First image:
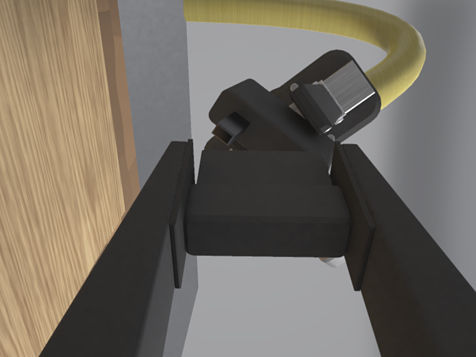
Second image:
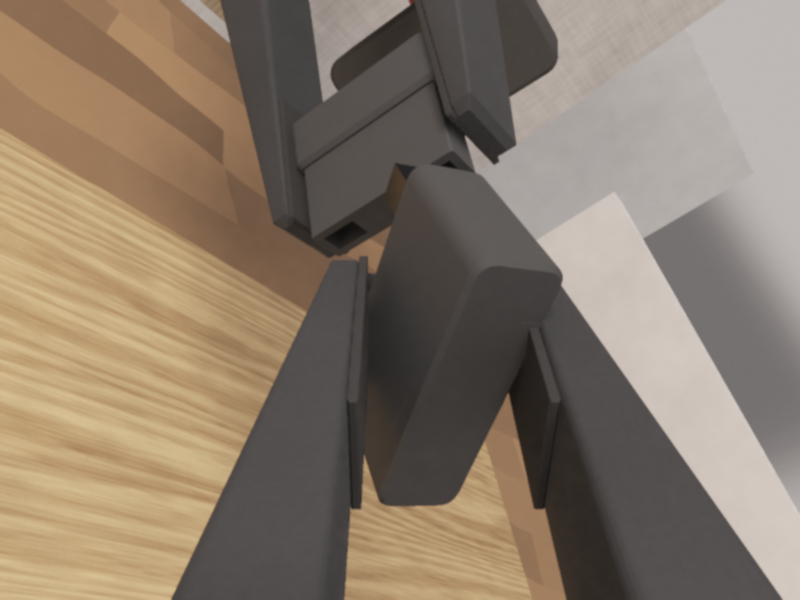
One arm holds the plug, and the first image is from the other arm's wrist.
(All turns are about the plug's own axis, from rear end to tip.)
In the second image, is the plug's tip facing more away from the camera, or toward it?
away

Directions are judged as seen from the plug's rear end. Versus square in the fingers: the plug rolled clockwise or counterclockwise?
clockwise

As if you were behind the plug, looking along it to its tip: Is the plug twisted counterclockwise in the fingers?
no
